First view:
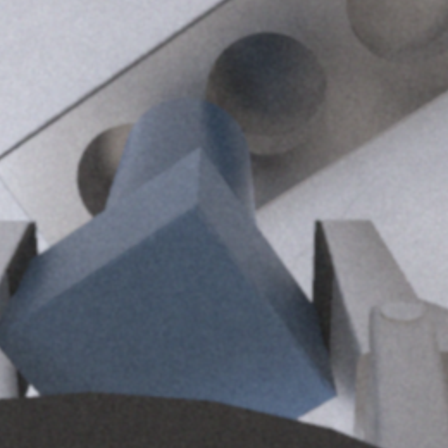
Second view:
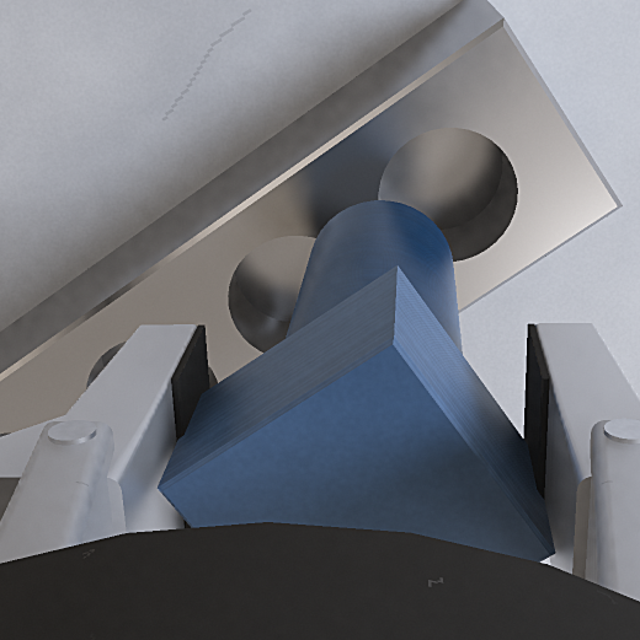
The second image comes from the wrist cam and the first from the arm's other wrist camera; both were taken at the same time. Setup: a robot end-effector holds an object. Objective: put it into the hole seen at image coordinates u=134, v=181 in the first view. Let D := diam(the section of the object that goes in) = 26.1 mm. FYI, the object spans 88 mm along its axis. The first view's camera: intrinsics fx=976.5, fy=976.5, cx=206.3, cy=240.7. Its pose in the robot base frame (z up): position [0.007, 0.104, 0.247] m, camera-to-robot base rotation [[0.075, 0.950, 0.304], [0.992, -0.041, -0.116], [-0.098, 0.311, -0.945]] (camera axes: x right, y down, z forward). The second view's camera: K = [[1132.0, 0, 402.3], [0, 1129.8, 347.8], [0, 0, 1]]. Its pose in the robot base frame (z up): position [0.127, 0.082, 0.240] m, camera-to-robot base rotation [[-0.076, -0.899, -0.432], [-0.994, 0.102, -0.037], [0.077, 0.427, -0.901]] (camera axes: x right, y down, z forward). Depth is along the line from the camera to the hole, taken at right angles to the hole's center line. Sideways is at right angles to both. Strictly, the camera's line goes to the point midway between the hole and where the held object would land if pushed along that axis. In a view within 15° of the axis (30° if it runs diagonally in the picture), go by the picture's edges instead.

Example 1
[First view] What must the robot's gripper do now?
Tilt the object's rear end 6° to the left, pivoting on its tip. Shift the object 7.3 mm to the left and 14.6 mm away from the viewer. Then slide it straight in.
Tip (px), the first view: (186, 159)
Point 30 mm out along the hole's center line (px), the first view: (108, 220)
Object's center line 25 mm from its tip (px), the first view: (182, 199)
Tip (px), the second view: (381, 270)
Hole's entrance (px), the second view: (448, 196)
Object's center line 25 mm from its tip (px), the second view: (376, 318)
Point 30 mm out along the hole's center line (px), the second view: (469, 252)
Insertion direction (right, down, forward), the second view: [-0.08, -0.43, 0.90]
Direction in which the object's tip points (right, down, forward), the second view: [0.01, -0.37, 0.93]
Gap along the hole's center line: 14.6 mm
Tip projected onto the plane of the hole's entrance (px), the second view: (376, 243)
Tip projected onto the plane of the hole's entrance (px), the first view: (194, 144)

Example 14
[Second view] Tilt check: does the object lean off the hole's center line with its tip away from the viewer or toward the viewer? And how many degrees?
Away, 5°
